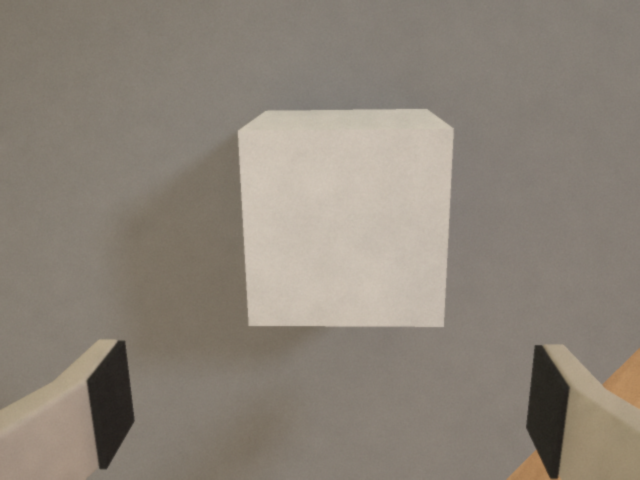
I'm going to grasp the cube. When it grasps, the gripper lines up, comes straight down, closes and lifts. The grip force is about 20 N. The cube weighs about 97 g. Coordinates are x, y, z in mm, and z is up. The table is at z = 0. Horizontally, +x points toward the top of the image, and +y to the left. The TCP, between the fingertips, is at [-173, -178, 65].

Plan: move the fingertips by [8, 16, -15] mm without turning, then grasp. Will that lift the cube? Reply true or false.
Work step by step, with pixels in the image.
Open fingertips: [82, 317] and [445, 321]
Their height above the table: 50 mm
Way in: clear.
Between the pads: nothing. They close 2 mm short of it.
Answer: false

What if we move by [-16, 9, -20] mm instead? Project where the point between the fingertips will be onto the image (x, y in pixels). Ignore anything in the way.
[295, 396]

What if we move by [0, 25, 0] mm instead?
[215, 381]

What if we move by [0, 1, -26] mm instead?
[324, 331]

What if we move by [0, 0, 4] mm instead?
[326, 392]

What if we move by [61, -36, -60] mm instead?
[463, 84]

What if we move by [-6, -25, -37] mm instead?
[422, 335]
